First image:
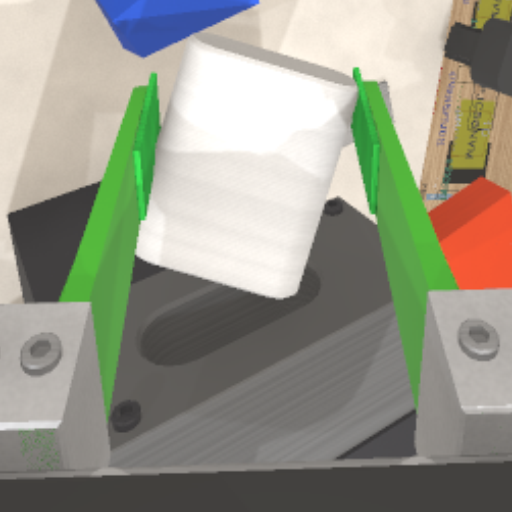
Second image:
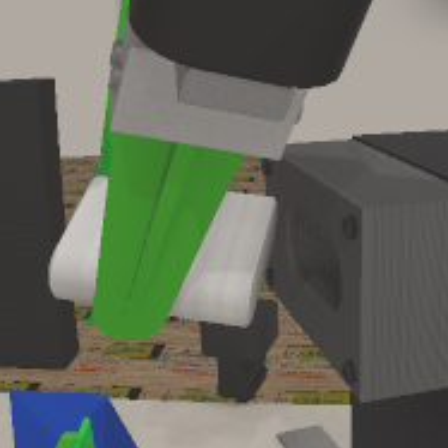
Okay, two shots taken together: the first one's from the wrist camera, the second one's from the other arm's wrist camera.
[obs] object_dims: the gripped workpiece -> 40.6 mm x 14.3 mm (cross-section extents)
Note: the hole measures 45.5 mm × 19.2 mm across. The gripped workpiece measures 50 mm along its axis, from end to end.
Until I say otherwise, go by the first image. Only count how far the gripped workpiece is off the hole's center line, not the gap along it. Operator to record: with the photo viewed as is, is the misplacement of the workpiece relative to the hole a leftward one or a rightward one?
Leftward

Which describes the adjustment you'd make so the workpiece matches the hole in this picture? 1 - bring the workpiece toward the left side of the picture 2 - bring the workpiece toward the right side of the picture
2

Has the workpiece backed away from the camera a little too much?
No

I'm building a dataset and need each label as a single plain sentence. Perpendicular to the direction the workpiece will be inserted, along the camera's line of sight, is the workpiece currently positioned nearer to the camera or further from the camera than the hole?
It is positioned nearer to the camera.

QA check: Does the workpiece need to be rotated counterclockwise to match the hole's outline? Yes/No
Yes

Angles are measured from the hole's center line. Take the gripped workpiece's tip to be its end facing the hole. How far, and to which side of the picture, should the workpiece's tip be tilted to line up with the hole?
24.8° to the right

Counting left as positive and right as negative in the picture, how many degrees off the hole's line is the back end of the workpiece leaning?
-24.8°

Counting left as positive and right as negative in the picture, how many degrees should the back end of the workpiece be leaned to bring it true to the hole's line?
24.8°
